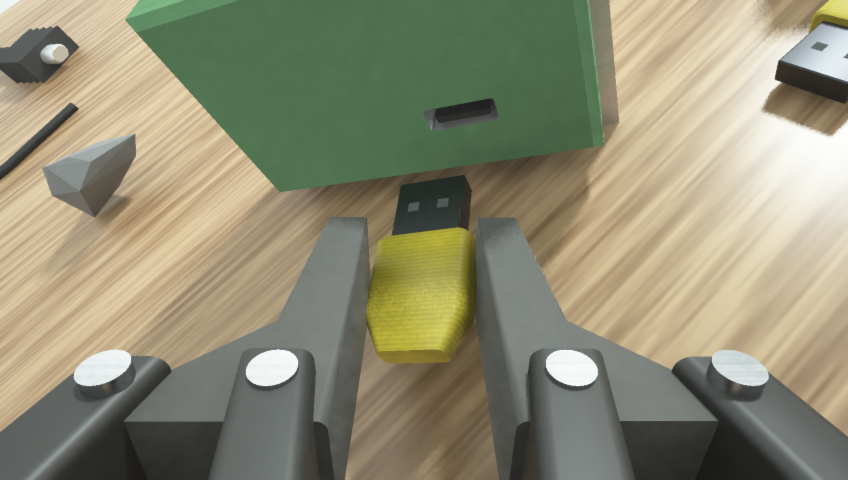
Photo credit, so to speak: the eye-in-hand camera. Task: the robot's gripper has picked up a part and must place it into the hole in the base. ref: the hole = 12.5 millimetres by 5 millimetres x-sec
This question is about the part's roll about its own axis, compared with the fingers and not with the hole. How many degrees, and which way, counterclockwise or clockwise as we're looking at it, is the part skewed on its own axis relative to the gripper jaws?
21 degrees counterclockwise
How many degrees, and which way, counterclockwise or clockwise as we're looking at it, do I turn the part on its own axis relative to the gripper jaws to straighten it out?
21 degrees clockwise
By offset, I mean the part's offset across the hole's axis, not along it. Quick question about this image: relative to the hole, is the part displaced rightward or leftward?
It's displaced leftward.
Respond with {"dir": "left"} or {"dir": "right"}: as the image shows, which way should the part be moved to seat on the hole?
{"dir": "right"}
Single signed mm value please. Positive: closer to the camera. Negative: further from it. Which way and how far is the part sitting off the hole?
-9
